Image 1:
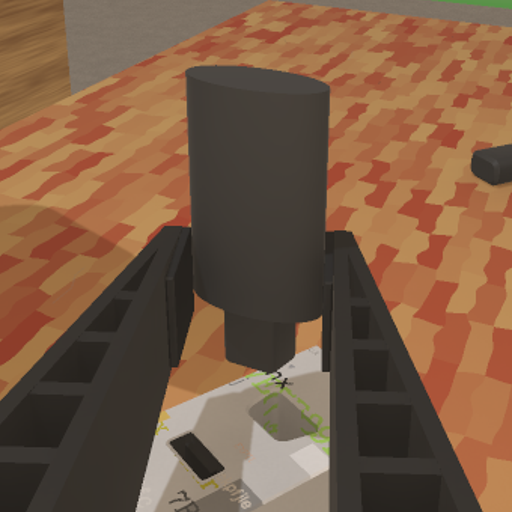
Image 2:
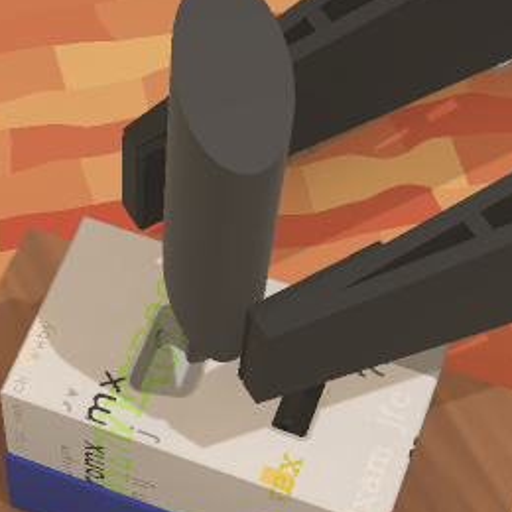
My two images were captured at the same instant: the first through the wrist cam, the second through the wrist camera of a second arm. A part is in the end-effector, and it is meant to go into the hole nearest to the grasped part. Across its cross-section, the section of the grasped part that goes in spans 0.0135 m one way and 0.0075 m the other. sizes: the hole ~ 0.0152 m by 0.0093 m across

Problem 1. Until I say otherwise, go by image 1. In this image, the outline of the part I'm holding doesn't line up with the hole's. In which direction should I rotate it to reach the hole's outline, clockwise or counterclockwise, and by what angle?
Clockwise, 28.0°.
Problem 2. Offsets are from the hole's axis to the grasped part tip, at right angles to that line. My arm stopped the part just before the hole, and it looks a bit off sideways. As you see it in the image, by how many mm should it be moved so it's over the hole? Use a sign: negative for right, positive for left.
-4.9 mm
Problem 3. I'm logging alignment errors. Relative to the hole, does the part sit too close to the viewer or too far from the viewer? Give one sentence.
It sits too close to the viewer.
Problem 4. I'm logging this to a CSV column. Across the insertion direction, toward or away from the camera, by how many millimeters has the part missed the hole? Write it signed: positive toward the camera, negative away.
1.5
